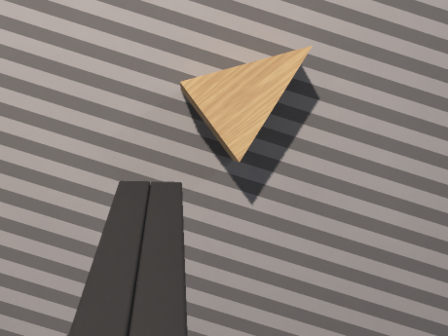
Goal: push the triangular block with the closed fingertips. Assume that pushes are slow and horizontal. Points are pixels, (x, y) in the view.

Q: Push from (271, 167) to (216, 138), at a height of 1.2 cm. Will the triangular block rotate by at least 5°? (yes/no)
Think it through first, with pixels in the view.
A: In the view, it goes mostly left.
The center of mass is at (240, 100).
The push's line passes below the center of mass.
Pushing left, below the center of mass, turns it clockwise.
Answer: yes
